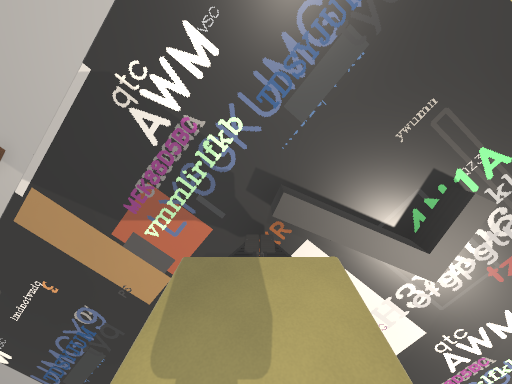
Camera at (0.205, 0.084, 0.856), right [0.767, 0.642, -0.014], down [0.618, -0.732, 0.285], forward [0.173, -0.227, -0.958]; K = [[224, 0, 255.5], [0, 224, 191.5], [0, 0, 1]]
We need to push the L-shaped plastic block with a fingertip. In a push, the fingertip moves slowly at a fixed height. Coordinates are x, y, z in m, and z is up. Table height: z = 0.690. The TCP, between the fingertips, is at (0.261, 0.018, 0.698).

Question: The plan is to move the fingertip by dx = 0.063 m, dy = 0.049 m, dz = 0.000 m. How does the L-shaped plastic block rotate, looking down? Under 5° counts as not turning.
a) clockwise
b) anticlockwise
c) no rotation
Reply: c
